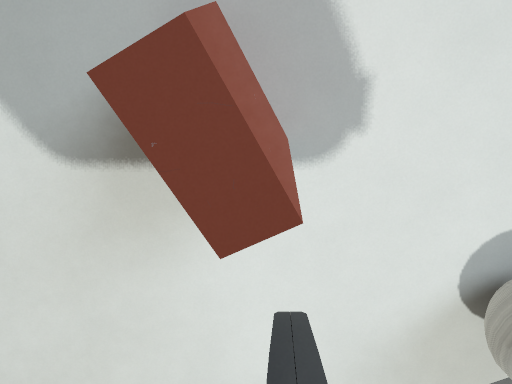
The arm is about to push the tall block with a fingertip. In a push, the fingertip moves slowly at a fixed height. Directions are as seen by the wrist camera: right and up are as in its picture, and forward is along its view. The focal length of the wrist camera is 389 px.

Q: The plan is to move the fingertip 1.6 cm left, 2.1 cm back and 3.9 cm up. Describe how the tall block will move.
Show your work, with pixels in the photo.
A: The push goes from (289, 318) to (242, 207).
In the photo, it goes mostly up.
The center of mass is at (217, 115). Projected to the push's height, it's at (212, 133).
The push's line passes through the center of mass.
Pushing up, through the center of mass, slides it with almost no turn.
Answer: It slides along with almost no turn.

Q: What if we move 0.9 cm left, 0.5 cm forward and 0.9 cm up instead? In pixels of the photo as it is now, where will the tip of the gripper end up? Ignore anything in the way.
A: (263, 290)

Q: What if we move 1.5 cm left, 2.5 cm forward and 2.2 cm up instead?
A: (248, 244)

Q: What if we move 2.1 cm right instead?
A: (351, 318)

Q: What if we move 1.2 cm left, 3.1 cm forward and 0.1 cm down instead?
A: (255, 298)

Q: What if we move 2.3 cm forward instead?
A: (284, 300)

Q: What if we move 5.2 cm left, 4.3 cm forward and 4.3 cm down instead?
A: (166, 382)
